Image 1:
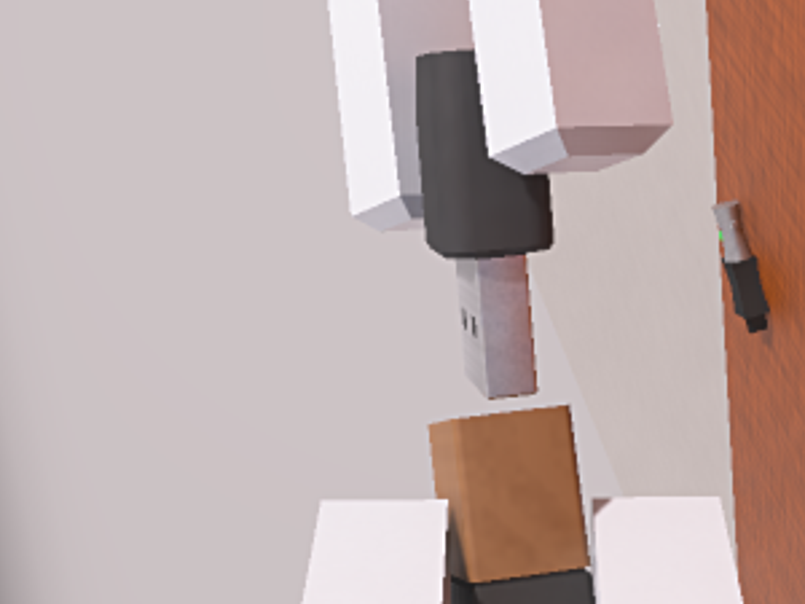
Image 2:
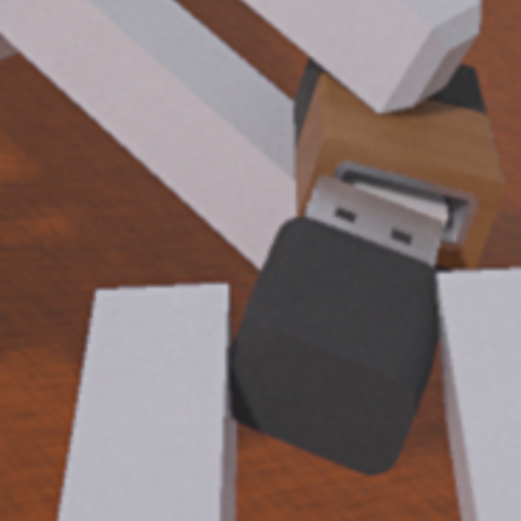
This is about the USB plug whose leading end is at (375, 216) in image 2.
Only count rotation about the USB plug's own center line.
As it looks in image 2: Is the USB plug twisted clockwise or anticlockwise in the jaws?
Clockwise
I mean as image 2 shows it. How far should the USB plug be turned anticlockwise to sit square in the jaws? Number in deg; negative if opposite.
20.8
